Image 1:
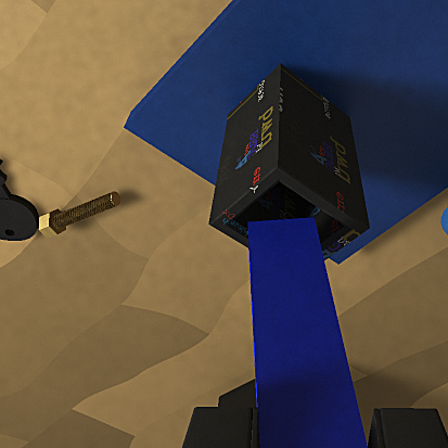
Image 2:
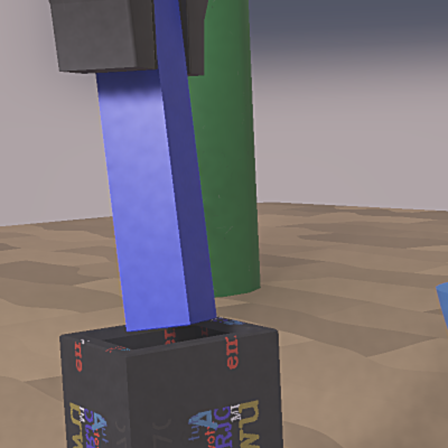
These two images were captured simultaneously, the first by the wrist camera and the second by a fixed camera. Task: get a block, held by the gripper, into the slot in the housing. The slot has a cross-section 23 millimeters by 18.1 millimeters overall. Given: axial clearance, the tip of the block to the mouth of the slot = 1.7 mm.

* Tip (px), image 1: [281, 237]
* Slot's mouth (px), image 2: [167, 331]
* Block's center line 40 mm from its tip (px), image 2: [147, 112]
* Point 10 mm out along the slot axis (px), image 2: [164, 279]
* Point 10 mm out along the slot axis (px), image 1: [289, 259]
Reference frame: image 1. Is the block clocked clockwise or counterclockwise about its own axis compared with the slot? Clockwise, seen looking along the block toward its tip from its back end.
Counterclockwise
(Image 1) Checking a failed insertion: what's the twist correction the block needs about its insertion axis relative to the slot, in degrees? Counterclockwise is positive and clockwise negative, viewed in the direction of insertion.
-41.6°
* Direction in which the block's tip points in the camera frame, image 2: [0.12, 0.99, 0.00]
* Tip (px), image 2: [173, 324]
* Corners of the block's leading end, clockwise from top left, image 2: [126, 331], [158, 324], [217, 318], [190, 324]
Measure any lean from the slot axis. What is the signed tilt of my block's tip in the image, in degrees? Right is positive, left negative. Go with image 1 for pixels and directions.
-6.3°
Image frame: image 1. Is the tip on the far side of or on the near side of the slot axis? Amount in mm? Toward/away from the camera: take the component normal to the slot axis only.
Far side, 1.9 mm
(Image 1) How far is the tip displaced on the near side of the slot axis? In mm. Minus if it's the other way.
-1.9
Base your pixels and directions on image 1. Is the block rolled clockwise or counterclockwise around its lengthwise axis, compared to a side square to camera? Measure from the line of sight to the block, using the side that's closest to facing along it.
Clockwise
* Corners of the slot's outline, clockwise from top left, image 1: [233, 224], [279, 185], [345, 230], [298, 264]
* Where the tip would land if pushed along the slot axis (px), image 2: [173, 333]
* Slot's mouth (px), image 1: [289, 227]
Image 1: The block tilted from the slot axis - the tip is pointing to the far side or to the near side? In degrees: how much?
Far side, 6.2 degrees
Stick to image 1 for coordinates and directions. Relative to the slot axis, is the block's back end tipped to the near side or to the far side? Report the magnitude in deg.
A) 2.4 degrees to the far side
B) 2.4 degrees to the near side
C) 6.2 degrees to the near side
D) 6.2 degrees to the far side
C
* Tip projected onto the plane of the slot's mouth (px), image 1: [281, 232]
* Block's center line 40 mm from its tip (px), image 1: [302, 391]
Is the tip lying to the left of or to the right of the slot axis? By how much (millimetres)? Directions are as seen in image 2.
Right, 1.2 mm
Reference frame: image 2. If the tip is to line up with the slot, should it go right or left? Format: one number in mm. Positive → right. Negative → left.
-1.2
